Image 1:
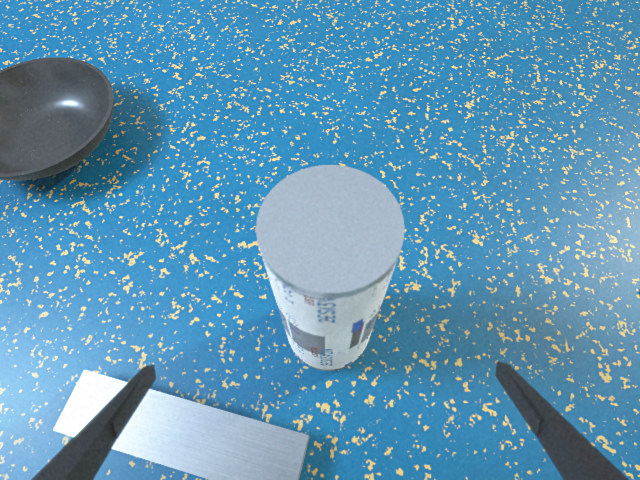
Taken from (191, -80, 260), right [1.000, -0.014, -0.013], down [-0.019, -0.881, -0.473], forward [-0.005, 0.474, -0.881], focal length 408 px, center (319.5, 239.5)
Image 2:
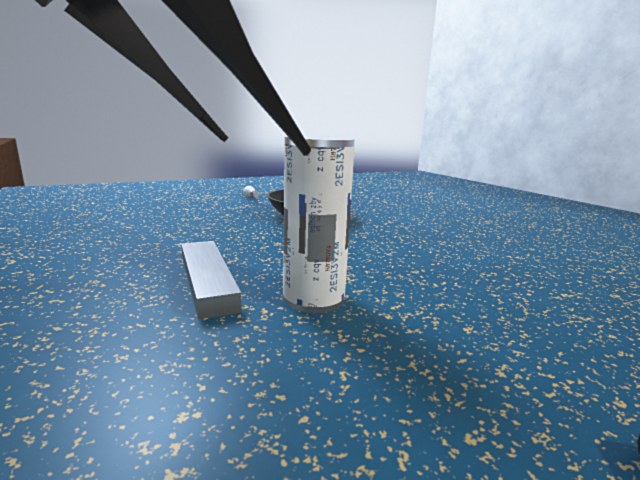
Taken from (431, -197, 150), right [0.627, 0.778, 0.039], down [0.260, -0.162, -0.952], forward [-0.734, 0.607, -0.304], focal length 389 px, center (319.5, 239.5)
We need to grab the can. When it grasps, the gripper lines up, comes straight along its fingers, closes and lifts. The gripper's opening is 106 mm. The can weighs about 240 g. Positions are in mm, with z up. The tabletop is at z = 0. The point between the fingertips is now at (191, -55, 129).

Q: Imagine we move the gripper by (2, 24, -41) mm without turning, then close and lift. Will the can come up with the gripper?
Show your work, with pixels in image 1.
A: Open fingertips: (205, 331) and (452, 329)
Their height above the table: 88 mm
Way in: clear.
The fingers overlap it by 3 mm from their tips.
They only catch its edge, so the first finger pushes it aside.
Answer: No.
